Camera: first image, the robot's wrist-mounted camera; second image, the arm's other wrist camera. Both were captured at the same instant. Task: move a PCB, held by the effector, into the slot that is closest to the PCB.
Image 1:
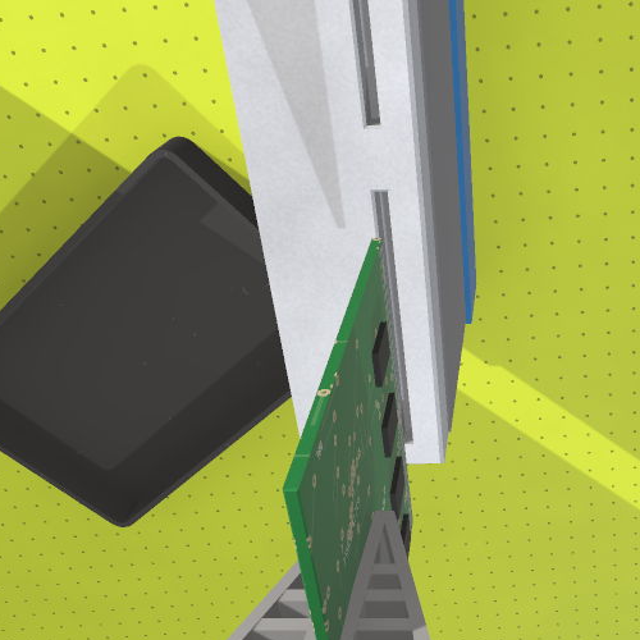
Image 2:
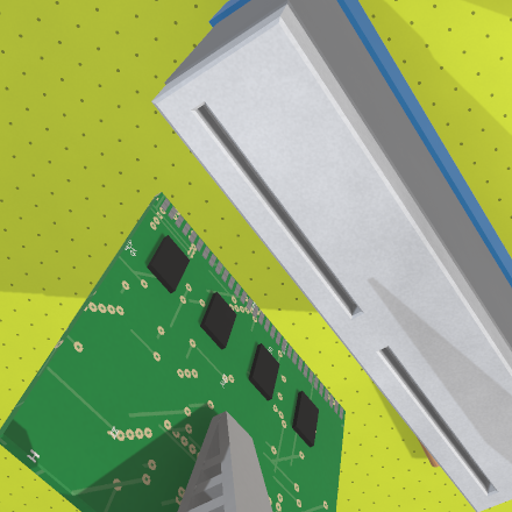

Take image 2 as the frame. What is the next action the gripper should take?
Move the PCB 6.0 mm to the near side. Then slide it straight in.
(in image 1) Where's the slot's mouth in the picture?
[395, 331]
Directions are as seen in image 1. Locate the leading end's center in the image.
[394, 394]
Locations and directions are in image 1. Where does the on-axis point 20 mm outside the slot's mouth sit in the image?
[381, 380]
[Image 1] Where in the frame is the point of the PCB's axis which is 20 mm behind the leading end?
[380, 463]
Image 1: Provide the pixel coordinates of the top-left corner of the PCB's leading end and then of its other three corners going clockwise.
[372, 243], [382, 243], [412, 515], [404, 516]
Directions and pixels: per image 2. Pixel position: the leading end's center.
[259, 312]
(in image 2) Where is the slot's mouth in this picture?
[284, 220]
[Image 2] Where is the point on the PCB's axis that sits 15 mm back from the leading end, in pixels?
[245, 359]
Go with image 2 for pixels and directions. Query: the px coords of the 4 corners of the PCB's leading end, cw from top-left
[159, 199], [165, 195], [342, 407], [337, 409]
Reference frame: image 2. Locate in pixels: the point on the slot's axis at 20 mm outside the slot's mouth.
[273, 263]
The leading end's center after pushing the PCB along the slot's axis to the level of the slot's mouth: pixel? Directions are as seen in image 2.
[277, 240]
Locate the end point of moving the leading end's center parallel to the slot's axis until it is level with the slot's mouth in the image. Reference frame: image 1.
[414, 316]
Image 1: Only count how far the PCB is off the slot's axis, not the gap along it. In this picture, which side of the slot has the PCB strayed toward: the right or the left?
It has strayed toward the right.
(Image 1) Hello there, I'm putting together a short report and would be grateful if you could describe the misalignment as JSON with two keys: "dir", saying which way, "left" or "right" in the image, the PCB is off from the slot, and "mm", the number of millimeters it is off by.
{"dir": "right", "mm": 3.3}
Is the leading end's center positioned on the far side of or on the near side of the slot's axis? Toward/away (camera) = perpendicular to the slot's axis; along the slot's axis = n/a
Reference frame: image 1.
near side
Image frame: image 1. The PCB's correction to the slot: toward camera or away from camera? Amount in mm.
Away from camera, 5.0 mm.
